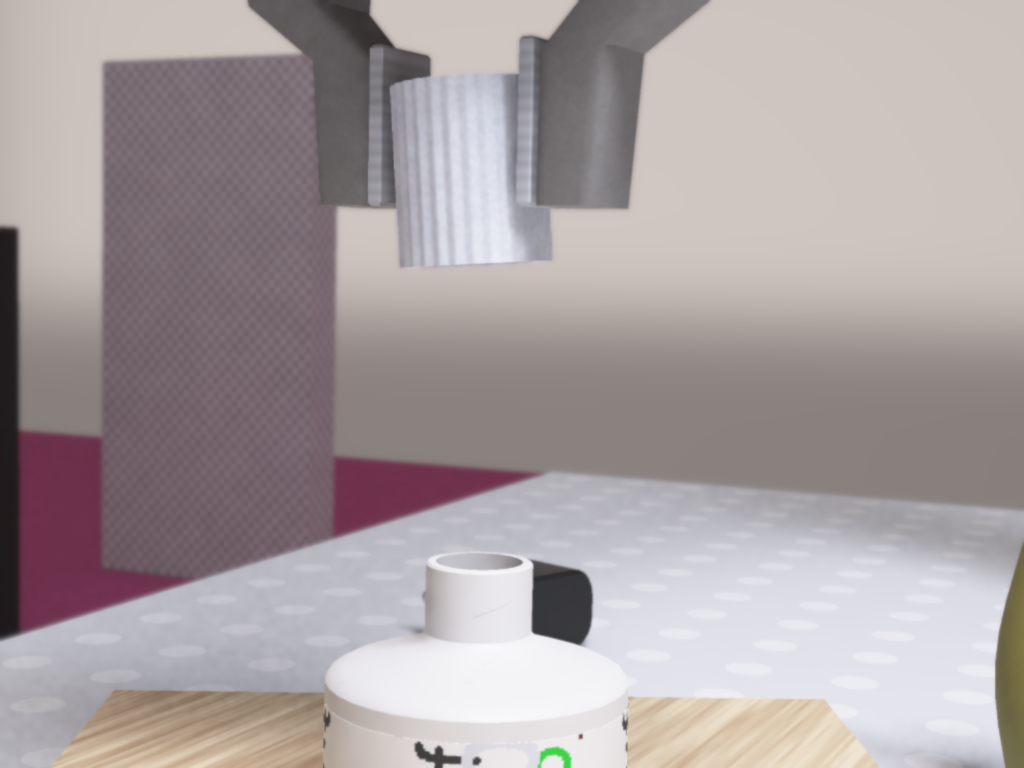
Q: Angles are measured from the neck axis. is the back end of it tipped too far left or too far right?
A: left

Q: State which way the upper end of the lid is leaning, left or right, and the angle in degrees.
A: Left, 4 degrees

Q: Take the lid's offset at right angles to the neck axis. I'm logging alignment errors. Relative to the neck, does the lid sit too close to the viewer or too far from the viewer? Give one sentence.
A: It sits too close to the viewer.

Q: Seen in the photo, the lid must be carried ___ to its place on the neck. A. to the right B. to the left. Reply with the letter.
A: A

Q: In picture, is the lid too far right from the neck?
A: No
